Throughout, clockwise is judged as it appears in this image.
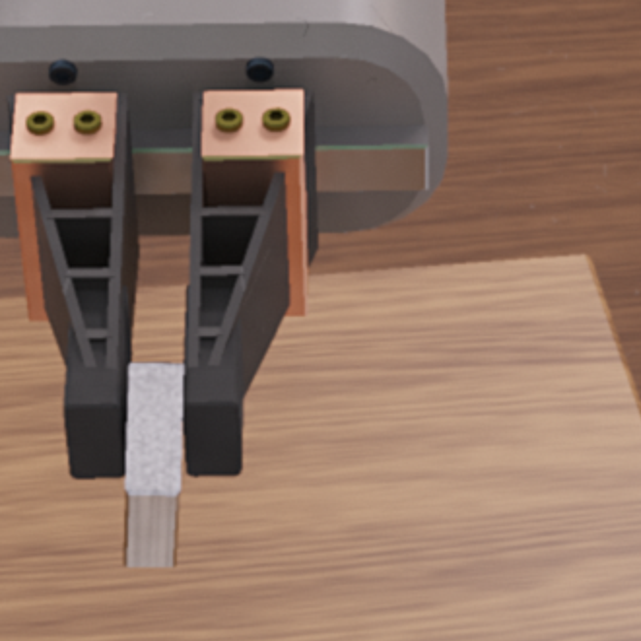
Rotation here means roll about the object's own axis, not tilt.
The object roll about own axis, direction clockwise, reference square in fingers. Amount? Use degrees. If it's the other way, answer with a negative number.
5
